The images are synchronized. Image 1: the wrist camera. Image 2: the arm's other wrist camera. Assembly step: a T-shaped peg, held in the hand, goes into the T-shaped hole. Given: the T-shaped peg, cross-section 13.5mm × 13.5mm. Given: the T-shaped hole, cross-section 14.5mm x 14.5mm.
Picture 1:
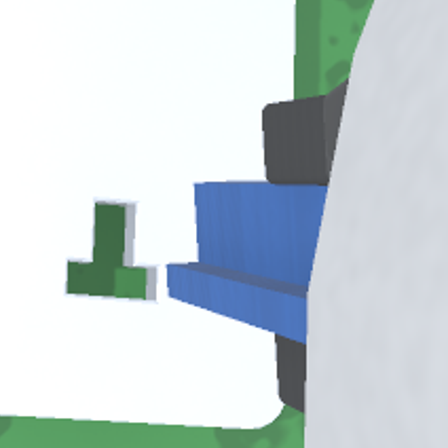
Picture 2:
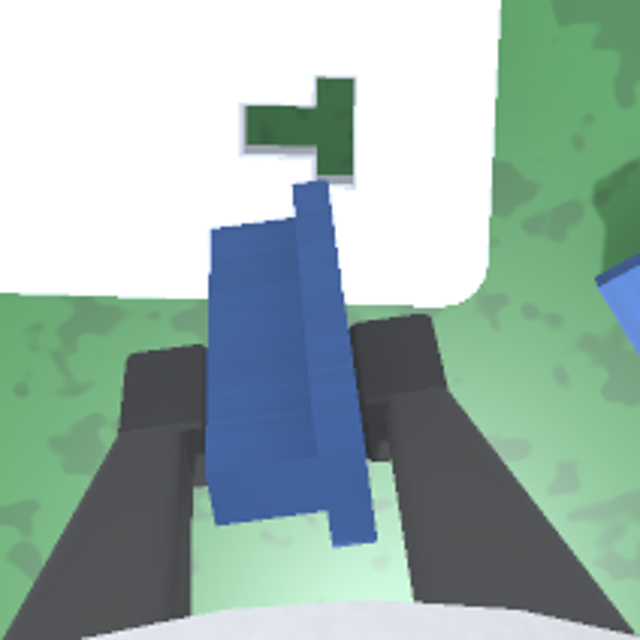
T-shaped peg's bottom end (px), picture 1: (219, 237)
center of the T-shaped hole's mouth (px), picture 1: (115, 249)
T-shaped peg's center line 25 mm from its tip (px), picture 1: (310, 251)
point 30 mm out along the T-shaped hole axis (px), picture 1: (204, 241)
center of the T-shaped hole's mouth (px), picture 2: (297, 131)
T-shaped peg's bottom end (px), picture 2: (274, 242)
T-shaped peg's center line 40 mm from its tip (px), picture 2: (287, 447)
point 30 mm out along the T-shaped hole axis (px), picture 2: (279, 206)
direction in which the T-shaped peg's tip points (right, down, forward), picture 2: [-0.06, -0.45, 0.89]
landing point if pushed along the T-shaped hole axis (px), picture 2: (298, 143)
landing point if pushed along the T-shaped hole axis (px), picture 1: (105, 248)
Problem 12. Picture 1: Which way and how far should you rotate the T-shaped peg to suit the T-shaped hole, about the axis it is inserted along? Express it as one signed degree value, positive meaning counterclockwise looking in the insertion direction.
-8°
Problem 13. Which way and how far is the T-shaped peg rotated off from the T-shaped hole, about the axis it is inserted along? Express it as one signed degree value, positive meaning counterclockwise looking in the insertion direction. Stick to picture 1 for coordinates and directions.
+8°
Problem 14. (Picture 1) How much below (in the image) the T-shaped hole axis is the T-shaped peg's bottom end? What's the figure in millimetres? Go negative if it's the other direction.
-0.3
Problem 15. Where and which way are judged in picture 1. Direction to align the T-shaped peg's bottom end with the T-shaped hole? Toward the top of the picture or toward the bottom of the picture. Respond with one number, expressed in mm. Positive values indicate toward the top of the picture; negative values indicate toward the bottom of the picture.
-0.3
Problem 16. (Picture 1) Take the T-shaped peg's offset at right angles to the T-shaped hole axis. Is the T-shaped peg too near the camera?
Yes
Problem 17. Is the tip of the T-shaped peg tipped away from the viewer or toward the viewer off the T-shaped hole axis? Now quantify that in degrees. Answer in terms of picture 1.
away, 7°
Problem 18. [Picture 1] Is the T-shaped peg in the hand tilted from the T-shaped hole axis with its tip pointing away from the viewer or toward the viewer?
away
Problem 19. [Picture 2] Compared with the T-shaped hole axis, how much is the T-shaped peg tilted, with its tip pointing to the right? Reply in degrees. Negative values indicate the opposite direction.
-7
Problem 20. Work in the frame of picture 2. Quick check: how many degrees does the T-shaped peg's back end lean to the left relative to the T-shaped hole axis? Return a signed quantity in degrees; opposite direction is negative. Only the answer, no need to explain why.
-7
